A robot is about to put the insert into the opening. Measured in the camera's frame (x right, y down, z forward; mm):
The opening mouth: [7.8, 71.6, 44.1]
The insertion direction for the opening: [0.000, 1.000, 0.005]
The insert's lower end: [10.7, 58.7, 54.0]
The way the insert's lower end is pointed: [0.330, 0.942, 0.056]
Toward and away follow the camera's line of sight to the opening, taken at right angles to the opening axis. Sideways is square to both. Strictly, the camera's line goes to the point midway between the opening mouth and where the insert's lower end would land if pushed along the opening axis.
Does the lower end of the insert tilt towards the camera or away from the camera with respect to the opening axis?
Away
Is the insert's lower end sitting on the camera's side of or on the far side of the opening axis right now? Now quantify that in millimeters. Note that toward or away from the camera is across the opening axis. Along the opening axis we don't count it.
10.4 mm to the far side
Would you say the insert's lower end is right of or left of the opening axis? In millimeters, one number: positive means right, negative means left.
1.0
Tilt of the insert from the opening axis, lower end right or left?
Right
